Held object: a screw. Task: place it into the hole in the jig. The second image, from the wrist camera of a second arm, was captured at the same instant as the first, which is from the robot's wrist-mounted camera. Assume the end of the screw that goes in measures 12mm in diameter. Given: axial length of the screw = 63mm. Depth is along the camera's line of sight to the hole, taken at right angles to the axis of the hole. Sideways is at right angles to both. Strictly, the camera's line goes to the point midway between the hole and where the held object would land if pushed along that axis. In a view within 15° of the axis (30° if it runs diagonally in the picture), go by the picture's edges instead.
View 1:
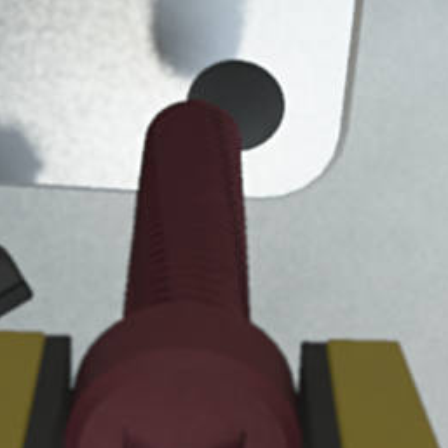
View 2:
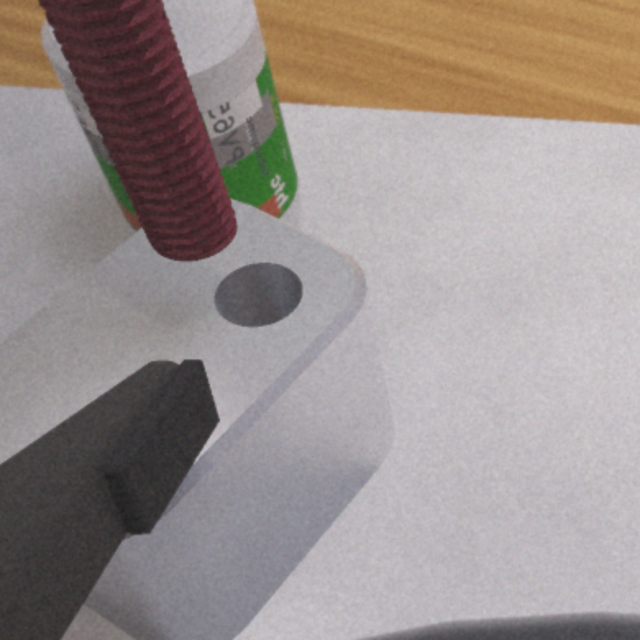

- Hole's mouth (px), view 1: [235, 106]
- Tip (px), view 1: [192, 143]
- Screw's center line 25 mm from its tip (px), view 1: [189, 238]
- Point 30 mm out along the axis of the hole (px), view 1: [240, 206]
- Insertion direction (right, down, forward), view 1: [-0.01, -0.43, 0.90]
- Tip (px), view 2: [194, 232]
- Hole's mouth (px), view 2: [258, 294]
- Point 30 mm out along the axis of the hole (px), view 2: [202, 129]
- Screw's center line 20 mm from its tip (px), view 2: [143, 104]
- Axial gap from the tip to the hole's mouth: 16.4 mm
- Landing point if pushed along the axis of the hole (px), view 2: [226, 313]
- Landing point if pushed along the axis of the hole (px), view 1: [193, 93]
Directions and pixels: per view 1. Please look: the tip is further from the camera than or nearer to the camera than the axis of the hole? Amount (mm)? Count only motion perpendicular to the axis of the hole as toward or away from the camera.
1.9 mm nearer
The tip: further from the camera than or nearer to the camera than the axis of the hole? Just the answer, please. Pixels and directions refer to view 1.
Nearer
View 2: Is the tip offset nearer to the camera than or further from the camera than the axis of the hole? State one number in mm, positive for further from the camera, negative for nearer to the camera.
-2.0
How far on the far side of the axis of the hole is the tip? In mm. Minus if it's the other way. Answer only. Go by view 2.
-2.0
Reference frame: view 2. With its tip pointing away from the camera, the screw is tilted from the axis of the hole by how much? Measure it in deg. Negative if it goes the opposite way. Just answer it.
0
